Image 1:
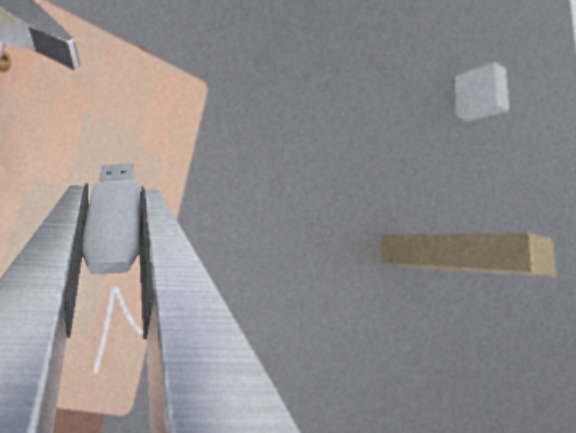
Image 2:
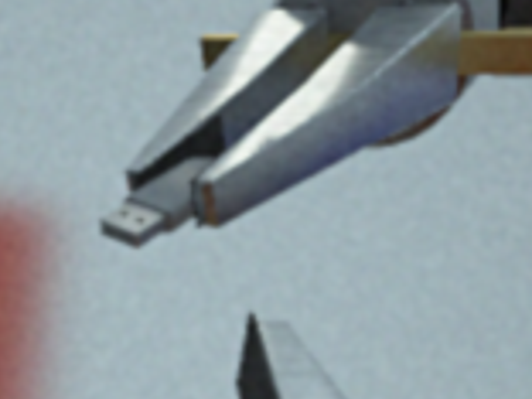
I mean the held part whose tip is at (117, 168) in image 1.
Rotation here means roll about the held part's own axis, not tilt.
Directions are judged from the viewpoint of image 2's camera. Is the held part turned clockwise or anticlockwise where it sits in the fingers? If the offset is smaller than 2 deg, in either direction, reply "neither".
clockwise
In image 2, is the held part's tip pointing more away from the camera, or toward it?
toward
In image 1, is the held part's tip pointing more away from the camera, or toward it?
away
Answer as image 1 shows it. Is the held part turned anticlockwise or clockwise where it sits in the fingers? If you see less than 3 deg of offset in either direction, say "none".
anticlockwise
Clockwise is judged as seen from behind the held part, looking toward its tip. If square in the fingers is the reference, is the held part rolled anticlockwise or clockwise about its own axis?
anticlockwise
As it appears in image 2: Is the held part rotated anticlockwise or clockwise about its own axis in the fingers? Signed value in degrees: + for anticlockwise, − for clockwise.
-10
